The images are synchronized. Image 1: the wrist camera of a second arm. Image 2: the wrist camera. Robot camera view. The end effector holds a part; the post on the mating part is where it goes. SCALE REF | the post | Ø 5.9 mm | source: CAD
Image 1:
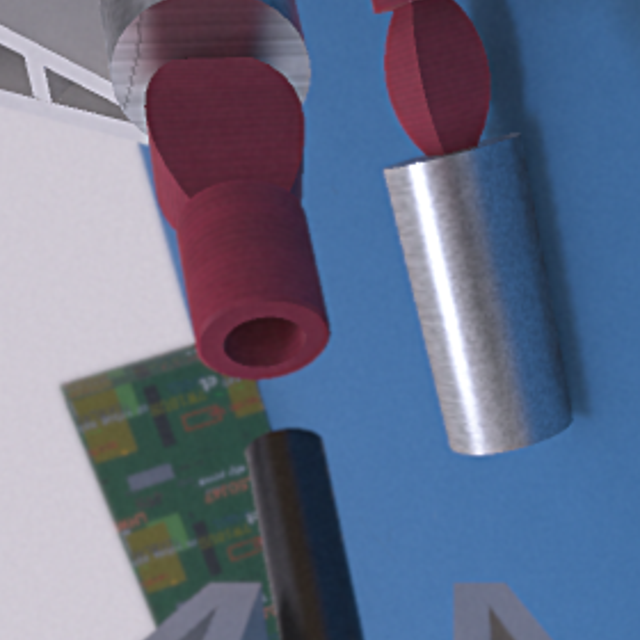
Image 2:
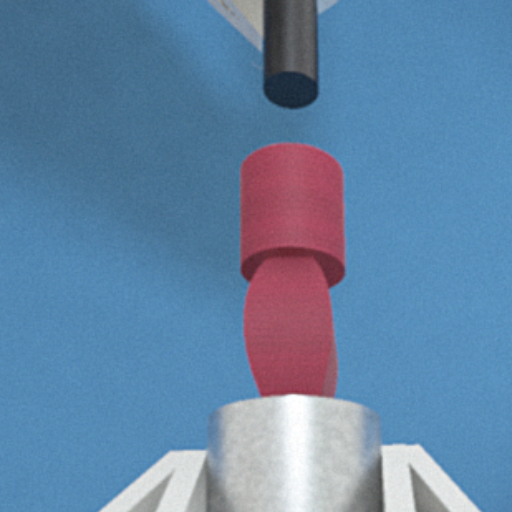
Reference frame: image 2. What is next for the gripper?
It's lined up and straight, so guide it straight on.
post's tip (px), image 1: (285,448)
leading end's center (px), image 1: (264,342)
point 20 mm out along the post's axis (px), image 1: (243,232)
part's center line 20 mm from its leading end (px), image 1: (225,140)
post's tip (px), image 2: (291,90)
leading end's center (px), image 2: (292,172)
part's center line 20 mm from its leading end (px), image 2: (294,357)
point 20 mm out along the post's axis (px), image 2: (293,267)
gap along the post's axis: 9.5 mm
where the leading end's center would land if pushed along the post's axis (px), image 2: (291,90)
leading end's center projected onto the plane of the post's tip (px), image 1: (285,448)
